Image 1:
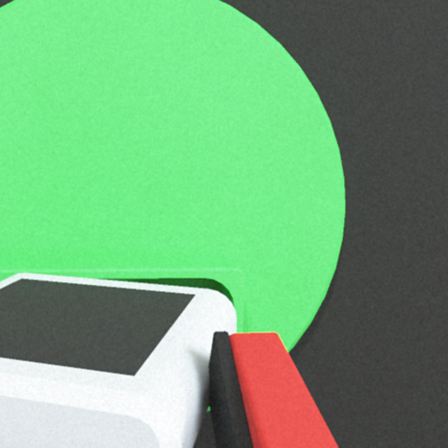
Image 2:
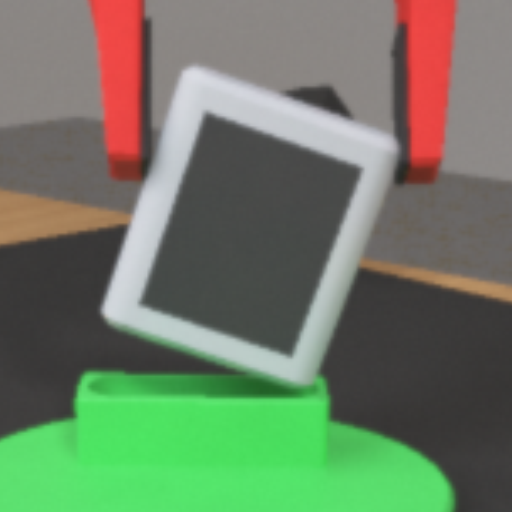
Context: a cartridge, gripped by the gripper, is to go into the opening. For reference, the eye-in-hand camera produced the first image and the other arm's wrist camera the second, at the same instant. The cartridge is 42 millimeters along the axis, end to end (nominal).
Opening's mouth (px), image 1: [115, 314]
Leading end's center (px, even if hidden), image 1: [114, 311]
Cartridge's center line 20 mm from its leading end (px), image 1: [66, 354]
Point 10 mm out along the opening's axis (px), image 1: [118, 333]
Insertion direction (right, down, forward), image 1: [0.03, -0.11, 0.99]
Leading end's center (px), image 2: [206, 352]
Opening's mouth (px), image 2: [203, 386]
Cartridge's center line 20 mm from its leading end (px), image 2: [247, 236]
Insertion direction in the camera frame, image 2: [-0.02, 0.94, 0.33]
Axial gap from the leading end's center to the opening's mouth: 6.4 mm
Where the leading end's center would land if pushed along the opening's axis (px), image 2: [205, 390]
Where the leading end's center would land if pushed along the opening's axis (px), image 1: [112, 301]

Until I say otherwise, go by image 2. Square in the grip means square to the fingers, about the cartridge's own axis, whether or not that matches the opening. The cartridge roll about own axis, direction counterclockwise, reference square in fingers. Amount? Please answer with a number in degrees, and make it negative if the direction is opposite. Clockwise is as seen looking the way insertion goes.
-2.5

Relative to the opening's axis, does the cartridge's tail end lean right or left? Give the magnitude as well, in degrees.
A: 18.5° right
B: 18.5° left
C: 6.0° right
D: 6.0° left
A

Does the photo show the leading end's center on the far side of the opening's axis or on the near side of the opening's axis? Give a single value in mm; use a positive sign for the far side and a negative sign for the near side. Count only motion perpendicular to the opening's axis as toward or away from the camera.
-2.2

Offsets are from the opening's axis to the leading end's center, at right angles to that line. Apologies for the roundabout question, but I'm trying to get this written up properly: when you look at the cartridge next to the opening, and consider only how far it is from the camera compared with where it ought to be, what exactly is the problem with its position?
It's too close to the camera

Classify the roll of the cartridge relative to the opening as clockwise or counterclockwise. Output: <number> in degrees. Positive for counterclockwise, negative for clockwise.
-1.3

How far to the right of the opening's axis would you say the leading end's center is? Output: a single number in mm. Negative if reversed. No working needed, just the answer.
0.4
